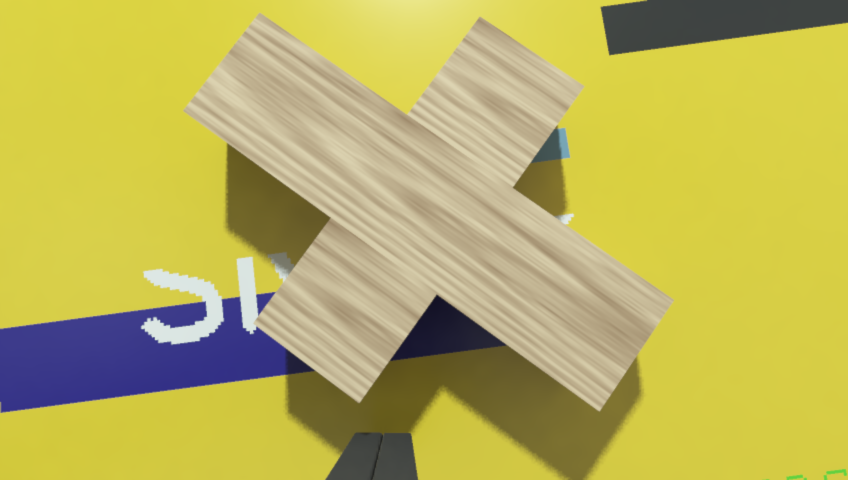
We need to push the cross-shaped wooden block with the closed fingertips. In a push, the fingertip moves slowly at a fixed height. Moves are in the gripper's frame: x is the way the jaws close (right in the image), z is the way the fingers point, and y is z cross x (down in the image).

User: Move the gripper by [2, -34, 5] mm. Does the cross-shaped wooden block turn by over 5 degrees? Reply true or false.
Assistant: true
